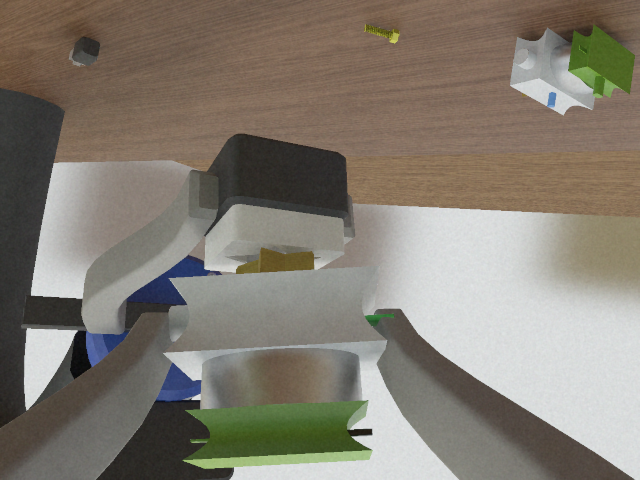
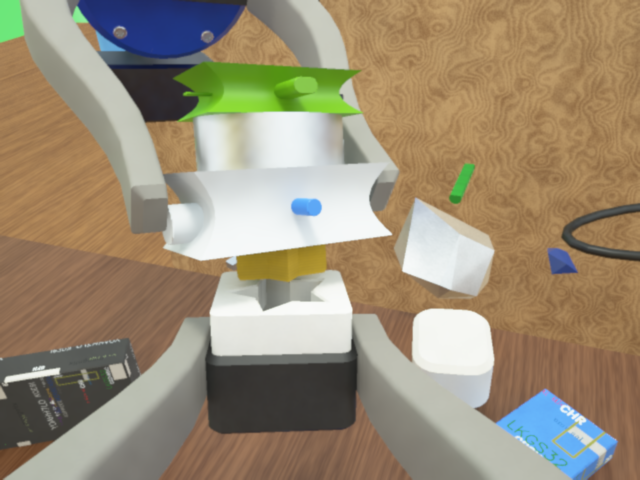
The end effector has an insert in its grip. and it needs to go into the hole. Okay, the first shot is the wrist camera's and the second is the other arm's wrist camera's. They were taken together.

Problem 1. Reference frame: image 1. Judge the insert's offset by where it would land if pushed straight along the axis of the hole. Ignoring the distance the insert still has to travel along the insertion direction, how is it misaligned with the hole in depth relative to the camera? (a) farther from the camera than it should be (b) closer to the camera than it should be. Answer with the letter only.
b
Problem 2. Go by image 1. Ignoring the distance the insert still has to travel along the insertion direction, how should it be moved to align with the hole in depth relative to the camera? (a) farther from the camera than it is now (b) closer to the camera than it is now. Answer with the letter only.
a
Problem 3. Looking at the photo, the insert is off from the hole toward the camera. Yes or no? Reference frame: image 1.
Yes
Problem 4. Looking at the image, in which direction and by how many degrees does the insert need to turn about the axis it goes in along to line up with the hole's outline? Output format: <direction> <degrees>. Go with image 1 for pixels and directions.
clockwise 28
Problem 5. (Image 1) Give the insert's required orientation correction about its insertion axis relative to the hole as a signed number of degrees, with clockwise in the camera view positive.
28°
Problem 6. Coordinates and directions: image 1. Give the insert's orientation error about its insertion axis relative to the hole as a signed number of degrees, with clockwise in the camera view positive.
-28°
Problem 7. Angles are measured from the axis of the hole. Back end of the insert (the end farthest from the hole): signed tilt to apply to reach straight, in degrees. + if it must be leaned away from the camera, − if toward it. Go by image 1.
9°
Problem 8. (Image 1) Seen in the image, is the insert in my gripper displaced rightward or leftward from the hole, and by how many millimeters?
Rightward, 1.9 mm
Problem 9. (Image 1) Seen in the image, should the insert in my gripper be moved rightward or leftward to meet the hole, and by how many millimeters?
Leftward, 1.9 mm
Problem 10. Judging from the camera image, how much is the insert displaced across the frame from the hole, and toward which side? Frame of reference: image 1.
1.9 mm toward the right
